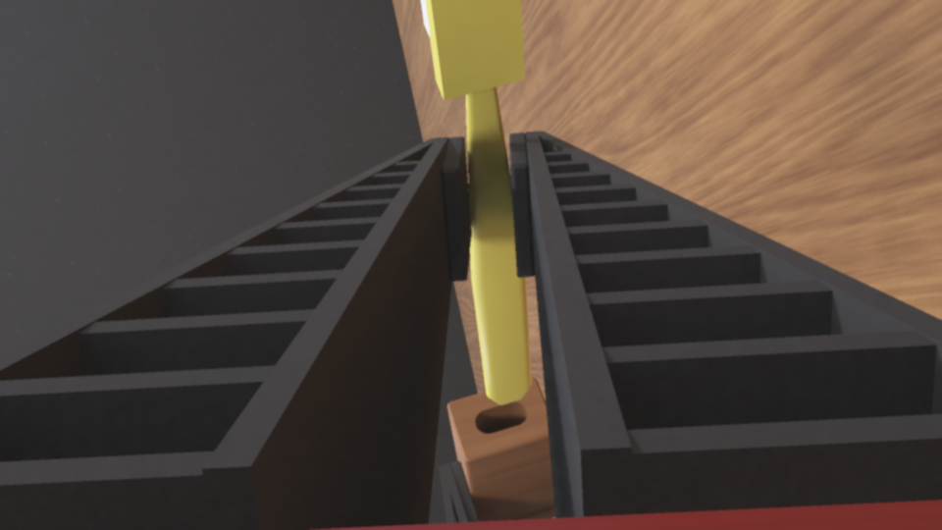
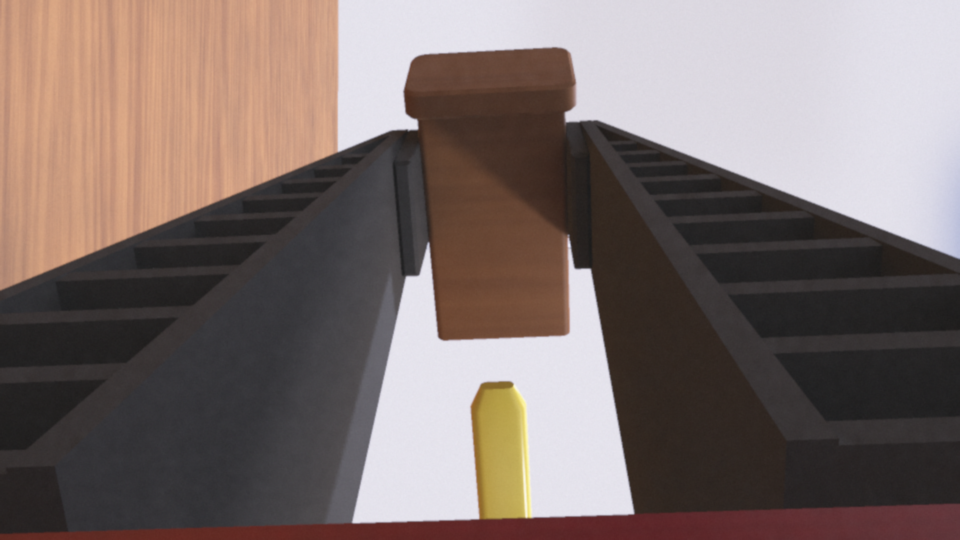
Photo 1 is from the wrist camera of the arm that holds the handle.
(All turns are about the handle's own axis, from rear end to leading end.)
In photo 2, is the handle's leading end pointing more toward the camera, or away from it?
Toward
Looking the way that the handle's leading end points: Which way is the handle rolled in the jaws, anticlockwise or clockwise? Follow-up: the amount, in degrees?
15° anticlockwise
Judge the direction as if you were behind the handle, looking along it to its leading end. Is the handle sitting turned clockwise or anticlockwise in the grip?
Anticlockwise
